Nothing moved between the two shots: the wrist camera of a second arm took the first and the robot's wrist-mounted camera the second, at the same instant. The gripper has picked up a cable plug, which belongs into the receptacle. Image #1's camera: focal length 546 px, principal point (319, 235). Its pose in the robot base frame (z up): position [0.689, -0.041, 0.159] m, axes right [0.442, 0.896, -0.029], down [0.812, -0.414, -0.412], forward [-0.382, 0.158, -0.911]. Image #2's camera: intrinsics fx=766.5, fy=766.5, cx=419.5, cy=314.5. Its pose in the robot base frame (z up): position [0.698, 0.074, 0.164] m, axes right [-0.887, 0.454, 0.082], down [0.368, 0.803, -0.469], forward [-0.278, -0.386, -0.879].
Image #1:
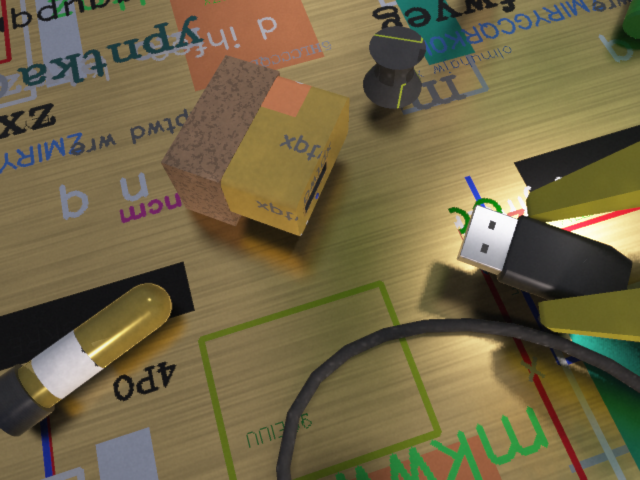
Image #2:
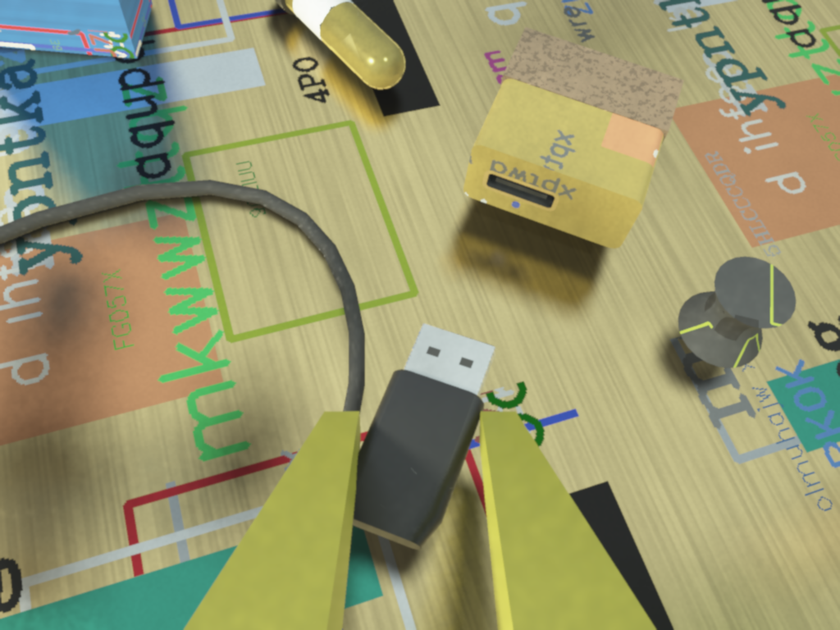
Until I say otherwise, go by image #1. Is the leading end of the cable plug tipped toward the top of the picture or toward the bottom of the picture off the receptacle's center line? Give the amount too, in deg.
1 deg up
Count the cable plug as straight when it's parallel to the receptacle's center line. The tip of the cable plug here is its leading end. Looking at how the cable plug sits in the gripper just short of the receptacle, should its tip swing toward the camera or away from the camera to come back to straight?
Its tip should swing 3° away from the camera.
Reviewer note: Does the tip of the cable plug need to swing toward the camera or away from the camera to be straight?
The tip needs to swing 3° away from the camera.
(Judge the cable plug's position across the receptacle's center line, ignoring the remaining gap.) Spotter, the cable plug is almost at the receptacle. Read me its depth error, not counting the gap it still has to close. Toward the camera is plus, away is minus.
+3.2 mm
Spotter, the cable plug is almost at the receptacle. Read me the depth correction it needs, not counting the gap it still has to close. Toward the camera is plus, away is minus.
-3.2 mm
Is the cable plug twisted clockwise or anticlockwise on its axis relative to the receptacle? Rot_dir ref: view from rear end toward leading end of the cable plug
anticlockwise
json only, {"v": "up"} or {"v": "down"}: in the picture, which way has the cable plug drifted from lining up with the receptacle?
{"v": "up"}
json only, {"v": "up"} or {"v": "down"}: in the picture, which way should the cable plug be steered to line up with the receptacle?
{"v": "down"}
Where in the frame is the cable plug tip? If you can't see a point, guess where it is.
(466, 232)
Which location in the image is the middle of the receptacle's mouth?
(316, 187)
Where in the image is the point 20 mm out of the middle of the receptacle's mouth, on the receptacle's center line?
(379, 208)
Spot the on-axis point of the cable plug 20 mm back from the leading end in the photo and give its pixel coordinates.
(537, 257)
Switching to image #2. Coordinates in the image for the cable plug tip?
(459, 338)
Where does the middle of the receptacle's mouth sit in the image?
(520, 190)
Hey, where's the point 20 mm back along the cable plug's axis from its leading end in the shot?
(425, 423)
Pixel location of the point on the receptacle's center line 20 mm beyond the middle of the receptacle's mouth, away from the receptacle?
(494, 255)
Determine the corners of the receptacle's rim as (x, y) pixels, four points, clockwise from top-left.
(489, 172), (555, 196), (550, 208), (485, 185)
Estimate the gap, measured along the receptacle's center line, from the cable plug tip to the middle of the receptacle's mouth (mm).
45.1
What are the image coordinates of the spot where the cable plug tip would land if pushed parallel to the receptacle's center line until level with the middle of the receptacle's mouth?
(523, 181)
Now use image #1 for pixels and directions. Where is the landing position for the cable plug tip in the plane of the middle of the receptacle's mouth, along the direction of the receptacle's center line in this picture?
(315, 181)
